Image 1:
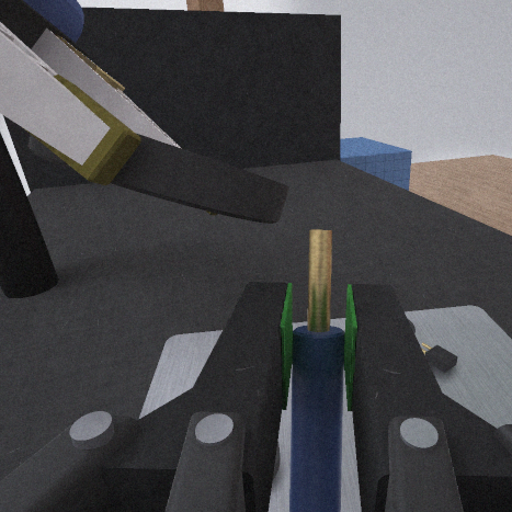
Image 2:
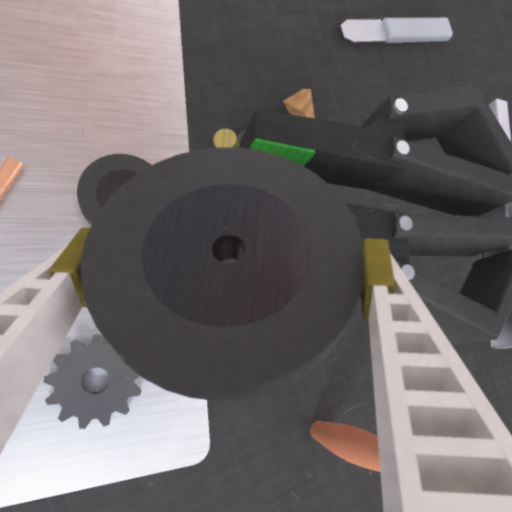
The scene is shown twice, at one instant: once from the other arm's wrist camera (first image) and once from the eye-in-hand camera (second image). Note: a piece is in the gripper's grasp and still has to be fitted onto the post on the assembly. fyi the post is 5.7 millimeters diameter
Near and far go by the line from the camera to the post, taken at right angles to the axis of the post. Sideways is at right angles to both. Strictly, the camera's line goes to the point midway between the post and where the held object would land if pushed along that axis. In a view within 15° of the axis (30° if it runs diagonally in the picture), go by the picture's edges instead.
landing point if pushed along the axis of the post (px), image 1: (168, 226)
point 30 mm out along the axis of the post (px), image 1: (323, 108)
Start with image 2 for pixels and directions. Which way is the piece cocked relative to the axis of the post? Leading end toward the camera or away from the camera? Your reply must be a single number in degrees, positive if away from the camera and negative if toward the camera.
-12
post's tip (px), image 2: (224, 138)
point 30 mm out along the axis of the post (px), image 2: (194, 57)
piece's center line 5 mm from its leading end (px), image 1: (174, 168)
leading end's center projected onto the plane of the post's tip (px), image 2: (237, 280)
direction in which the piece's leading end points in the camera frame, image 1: [-0.31, 0.94, 0.14]
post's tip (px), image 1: (320, 230)
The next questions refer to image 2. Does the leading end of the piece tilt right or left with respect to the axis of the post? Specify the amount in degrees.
left, 13°
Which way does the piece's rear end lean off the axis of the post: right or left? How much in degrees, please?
right, 13°
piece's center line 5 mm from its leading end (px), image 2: (229, 259)
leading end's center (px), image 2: (230, 271)
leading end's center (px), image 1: (168, 188)
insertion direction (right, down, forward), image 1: [-0.02, 1.00, 0.04]
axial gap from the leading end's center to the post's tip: 9 mm
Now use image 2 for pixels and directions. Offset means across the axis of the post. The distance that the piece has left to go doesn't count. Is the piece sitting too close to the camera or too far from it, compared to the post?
Too close
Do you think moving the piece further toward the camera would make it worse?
Yes
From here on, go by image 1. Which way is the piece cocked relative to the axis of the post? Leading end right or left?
left
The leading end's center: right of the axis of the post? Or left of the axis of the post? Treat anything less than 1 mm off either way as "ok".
left
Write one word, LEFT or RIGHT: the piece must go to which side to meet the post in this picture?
RIGHT
